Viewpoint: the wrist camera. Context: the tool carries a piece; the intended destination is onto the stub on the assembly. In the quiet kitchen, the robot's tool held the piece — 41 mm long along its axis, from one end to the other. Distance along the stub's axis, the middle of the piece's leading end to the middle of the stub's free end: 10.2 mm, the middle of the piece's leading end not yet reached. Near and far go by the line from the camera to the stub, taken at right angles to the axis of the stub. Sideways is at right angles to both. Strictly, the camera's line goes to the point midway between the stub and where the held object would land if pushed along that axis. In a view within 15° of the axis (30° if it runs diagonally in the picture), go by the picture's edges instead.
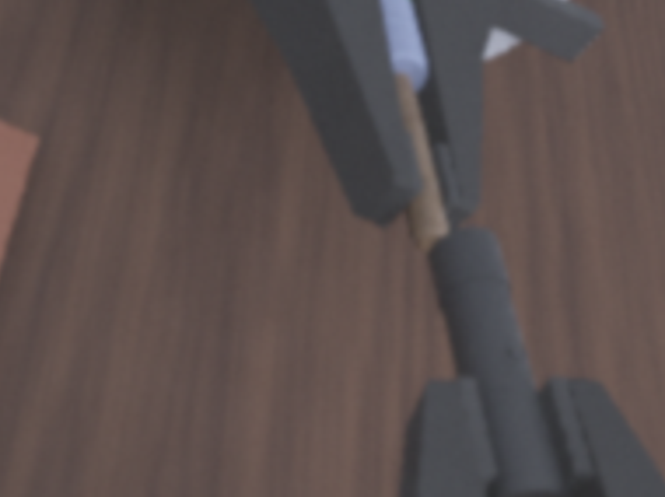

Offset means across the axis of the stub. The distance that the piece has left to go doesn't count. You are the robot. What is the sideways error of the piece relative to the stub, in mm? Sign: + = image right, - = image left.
+4 mm

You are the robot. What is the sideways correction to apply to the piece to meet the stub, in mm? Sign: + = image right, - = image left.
-4 mm

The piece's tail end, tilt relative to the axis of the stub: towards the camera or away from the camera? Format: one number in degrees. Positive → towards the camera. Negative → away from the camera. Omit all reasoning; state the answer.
0

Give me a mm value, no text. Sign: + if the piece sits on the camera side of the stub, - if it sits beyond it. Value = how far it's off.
9
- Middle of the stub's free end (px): (432, 243)
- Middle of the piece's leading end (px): (461, 248)
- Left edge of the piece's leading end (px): (427, 257)
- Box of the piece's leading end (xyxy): [427, 224, 496, 270]
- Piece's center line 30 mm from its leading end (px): (506, 425)
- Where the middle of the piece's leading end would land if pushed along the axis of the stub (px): (449, 197)
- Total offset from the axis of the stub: 10 mm
